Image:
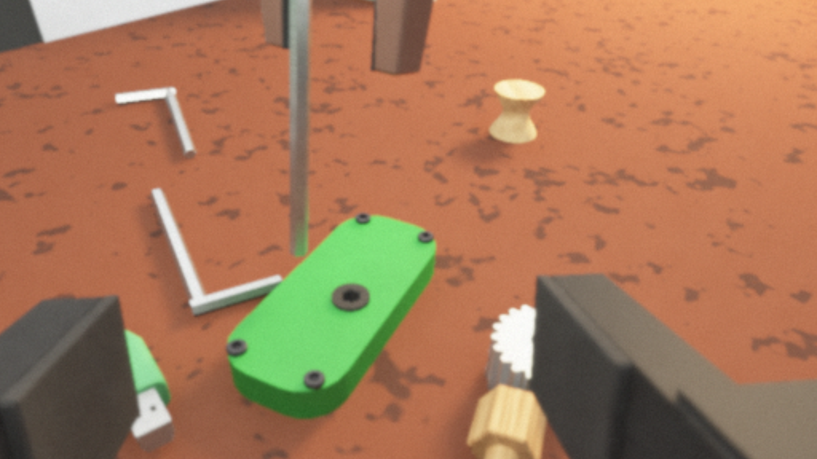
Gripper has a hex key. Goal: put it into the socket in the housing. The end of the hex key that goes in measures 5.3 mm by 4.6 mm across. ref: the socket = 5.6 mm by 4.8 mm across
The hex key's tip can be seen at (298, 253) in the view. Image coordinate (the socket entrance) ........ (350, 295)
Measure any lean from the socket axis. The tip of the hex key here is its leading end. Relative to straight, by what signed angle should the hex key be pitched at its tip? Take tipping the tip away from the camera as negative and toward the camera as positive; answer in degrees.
-7°
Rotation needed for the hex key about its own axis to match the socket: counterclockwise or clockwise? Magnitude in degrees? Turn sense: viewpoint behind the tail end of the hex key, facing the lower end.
Hard to tell from this view: somewhere between 7 degrees clockwise and 24 degrees counterclockwise. I'd look again from closer, or from another side.
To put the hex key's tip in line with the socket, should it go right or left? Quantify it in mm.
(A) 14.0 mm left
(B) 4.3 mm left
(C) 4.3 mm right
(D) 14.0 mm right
D
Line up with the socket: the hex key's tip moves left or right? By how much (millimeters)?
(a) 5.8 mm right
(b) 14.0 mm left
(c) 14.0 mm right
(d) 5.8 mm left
c
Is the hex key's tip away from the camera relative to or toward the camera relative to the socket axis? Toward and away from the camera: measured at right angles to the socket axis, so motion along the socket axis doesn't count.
Away
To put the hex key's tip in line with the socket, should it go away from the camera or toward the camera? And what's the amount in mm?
Toward, 9.6 mm
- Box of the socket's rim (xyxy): [342, 289, 359, 301]
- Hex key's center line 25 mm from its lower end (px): (299, 171)
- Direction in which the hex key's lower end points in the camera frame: [-0.10, 0.86, 0.51]
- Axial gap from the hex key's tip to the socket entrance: 9.0 mm
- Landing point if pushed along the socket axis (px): (300, 277)
